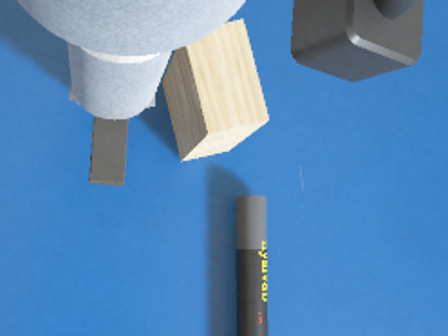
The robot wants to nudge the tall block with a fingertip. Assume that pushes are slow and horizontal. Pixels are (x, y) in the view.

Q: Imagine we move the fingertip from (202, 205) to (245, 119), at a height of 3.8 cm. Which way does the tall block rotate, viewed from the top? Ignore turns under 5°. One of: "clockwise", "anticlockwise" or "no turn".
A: anticlockwise
